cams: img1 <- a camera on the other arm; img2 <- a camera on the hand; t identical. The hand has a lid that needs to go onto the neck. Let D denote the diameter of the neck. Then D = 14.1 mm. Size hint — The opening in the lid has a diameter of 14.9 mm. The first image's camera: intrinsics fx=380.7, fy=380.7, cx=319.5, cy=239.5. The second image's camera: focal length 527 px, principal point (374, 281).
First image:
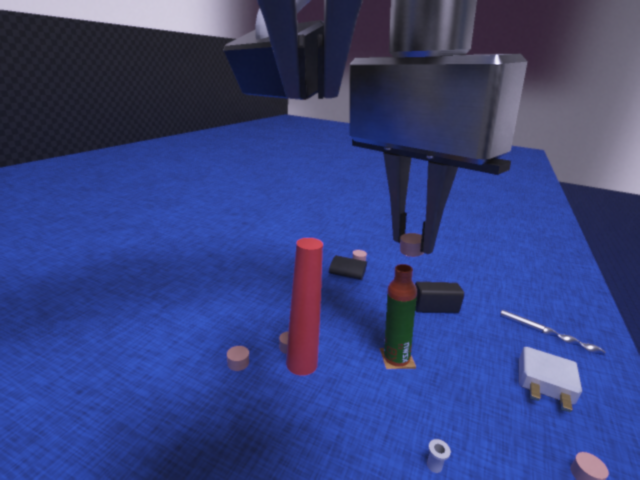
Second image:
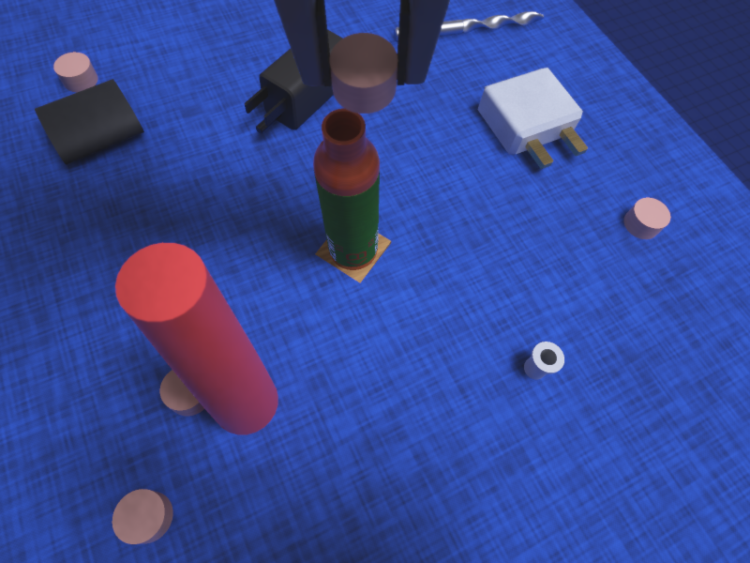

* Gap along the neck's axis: 18.1 mm
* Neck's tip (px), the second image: (343, 125)
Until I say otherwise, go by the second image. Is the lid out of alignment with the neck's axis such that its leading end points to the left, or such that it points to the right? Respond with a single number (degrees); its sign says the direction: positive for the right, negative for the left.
0
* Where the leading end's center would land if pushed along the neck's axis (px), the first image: (410, 271)
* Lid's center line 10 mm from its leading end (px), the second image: (363, 62)
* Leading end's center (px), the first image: (412, 251)
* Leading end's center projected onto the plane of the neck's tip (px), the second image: (365, 127)
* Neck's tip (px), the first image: (403, 268)
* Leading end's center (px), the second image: (364, 87)
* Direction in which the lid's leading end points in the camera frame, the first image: [0.05, 0.89, 0.45]
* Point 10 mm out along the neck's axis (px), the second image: (341, 104)
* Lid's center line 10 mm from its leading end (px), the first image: (412, 239)
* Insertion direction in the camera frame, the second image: [0.00, 0.36, 0.93]
